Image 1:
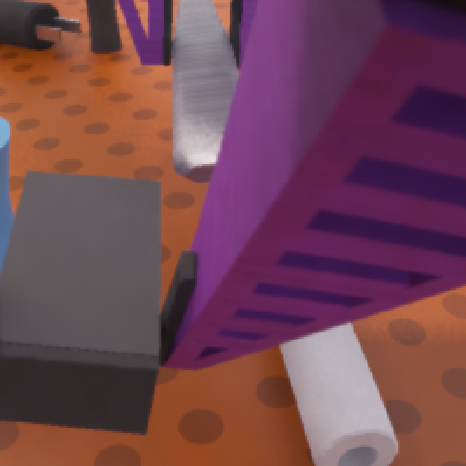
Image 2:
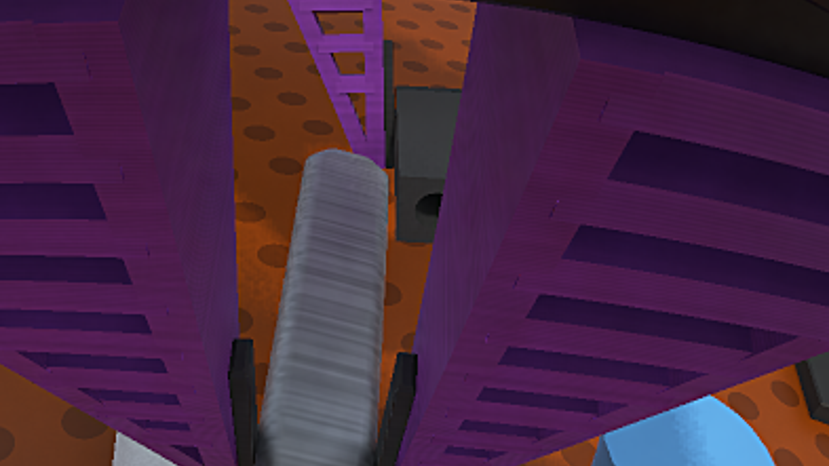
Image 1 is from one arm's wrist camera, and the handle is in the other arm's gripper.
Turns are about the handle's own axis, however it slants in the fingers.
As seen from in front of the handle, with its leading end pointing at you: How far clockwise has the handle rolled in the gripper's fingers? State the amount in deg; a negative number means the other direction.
-11.5
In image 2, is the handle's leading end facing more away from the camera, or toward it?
away
